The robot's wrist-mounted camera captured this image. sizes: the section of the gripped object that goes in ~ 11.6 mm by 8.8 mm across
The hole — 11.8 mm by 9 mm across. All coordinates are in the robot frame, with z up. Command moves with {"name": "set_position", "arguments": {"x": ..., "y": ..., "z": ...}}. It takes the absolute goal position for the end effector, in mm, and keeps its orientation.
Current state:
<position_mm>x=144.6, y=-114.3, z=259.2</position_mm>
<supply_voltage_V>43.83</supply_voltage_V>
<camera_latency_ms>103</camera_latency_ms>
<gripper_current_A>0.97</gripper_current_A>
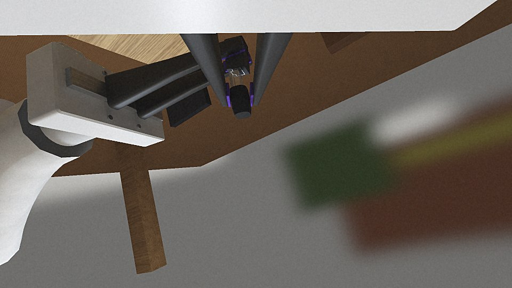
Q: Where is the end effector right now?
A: x=144.6, y=-114.3, z=259.2
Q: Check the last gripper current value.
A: 0.97 A
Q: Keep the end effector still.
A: {"name": "set_position", "arguments": {"x": 144.6, "y": -114.3, "z": 259.2}}
